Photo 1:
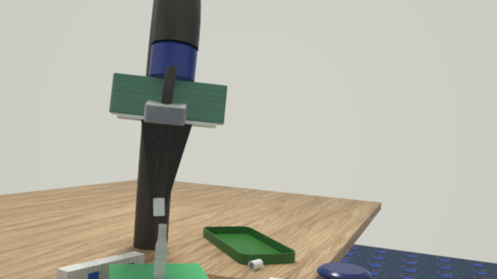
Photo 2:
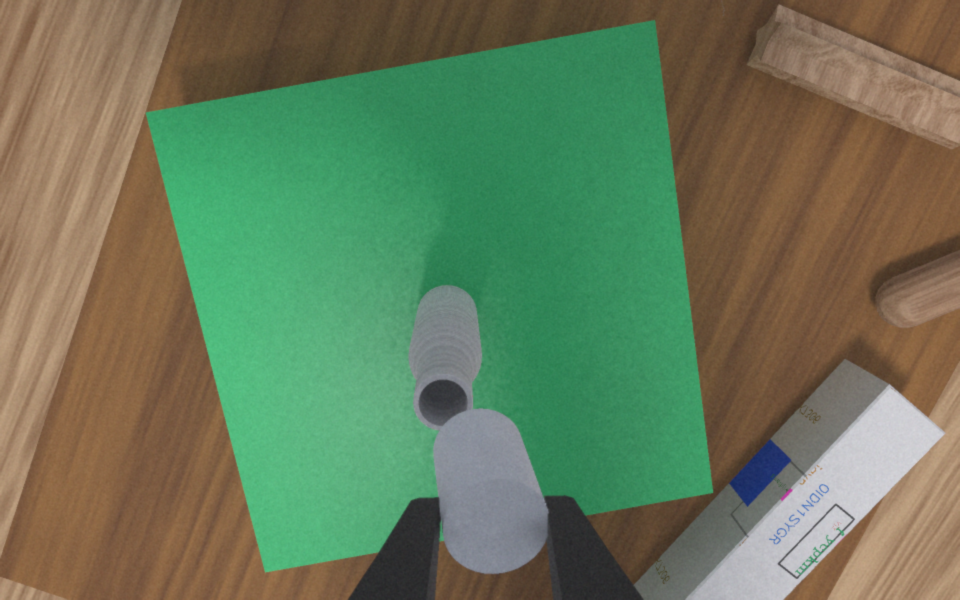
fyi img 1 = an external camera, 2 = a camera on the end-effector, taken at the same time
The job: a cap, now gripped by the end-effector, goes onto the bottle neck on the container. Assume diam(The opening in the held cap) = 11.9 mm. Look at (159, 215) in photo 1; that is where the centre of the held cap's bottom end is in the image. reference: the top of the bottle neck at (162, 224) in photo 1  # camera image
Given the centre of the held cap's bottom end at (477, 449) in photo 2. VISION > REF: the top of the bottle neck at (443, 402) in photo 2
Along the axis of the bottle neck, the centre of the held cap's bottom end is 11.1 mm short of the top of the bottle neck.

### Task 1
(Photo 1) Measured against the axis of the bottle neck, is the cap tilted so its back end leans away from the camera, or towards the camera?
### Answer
Away

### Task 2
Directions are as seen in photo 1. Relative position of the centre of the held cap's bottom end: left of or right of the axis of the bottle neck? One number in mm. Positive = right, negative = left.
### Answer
-5.7

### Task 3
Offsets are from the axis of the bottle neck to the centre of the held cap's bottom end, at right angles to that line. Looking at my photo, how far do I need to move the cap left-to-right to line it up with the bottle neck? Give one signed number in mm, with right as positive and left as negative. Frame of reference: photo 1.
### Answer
+5.7 mm

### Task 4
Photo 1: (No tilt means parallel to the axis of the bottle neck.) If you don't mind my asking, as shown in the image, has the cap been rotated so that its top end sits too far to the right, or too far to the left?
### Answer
Its top end sits 4° too far to the left.

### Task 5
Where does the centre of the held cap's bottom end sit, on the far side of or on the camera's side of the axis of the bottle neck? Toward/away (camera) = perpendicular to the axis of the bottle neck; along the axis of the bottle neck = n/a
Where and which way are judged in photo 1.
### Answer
Far side

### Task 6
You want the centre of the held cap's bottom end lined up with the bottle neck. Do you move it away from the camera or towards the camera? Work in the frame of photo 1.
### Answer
Towards
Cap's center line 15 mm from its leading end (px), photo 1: (158, 204)
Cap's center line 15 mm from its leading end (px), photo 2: (489, 495)
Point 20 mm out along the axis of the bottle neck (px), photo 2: (441, 446)
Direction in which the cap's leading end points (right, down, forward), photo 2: [-0.11, -0.28, 0.95]
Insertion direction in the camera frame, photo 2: [-0.03, -0.21, 0.98]
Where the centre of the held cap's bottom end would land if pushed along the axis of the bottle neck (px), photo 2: (476, 425)
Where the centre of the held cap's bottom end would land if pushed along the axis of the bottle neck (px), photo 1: (158, 223)
